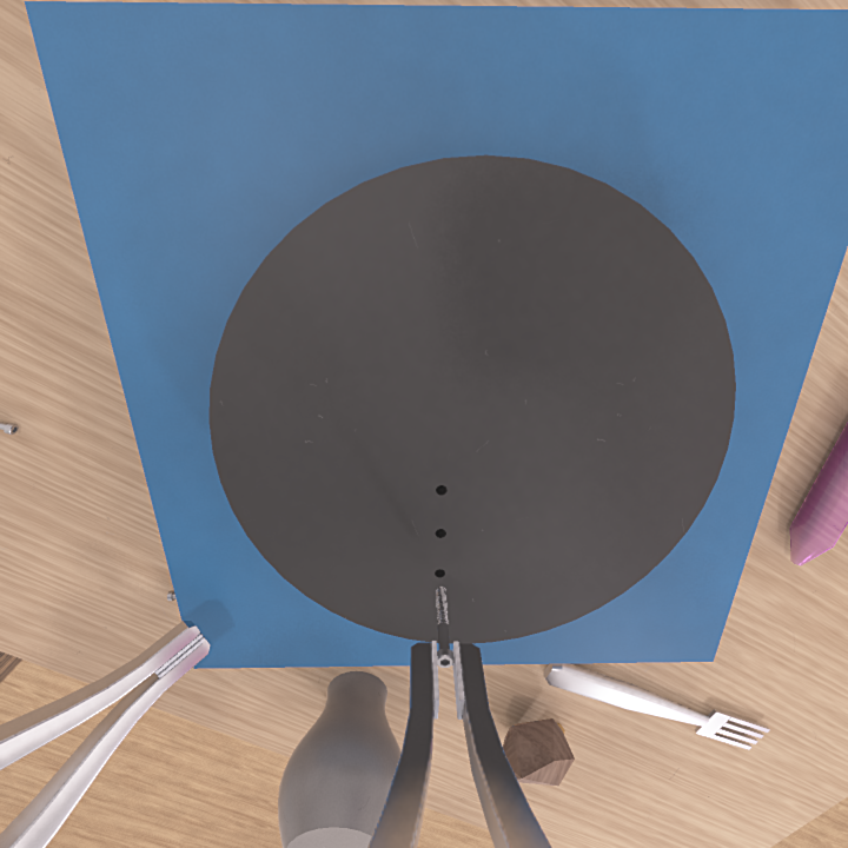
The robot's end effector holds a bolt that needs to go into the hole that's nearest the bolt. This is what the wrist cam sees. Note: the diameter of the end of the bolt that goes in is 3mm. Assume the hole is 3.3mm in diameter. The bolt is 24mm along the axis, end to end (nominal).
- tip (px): (440, 589)
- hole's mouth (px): (440, 573)
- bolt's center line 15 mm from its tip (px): (443, 631)
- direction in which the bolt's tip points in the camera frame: [-0.01, -0.42, 0.91]
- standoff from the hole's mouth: 7.5 mm
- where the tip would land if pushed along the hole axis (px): (439, 573)

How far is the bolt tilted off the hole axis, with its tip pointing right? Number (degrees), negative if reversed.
+0.6

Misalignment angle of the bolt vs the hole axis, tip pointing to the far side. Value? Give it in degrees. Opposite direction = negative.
-2.8

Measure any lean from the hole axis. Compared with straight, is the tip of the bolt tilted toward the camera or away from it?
The tip is tilted 2.8° toward the camera.

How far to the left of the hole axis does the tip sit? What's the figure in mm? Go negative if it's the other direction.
+0.1
